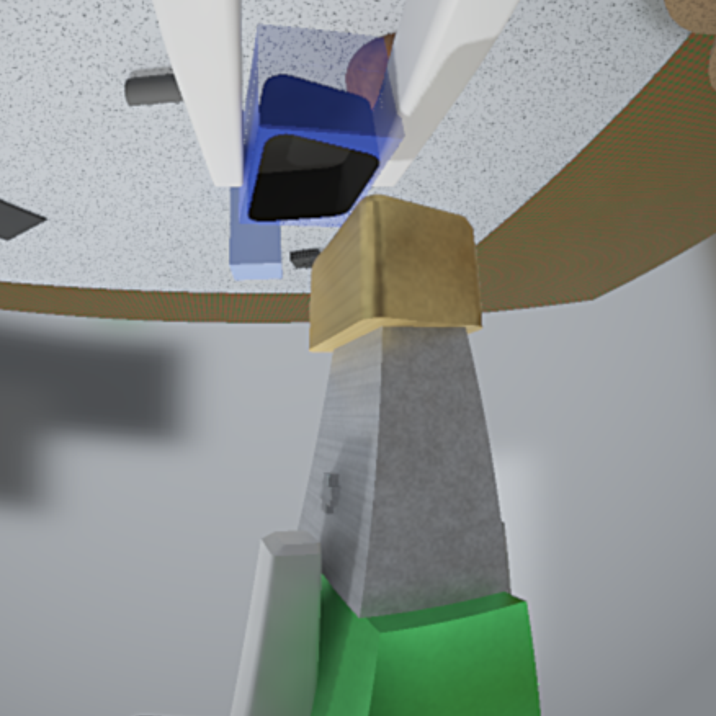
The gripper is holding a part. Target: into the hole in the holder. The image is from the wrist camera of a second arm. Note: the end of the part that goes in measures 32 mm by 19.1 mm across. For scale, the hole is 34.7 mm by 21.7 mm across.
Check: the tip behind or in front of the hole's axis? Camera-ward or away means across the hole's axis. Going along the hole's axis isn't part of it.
in front
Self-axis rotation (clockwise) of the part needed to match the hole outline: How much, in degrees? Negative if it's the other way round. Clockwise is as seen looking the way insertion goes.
0
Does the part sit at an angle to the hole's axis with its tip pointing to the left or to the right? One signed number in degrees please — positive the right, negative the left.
4
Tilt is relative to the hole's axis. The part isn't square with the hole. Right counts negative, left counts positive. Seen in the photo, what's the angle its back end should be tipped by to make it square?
-4°
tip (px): [389, 240]
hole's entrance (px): [310, 187]
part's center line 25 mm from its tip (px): [392, 403]
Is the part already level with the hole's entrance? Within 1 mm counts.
no
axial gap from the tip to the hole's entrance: 16.3 mm
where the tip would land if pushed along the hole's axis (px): [377, 151]
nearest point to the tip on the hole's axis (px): [315, 268]
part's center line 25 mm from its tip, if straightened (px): [404, 402]
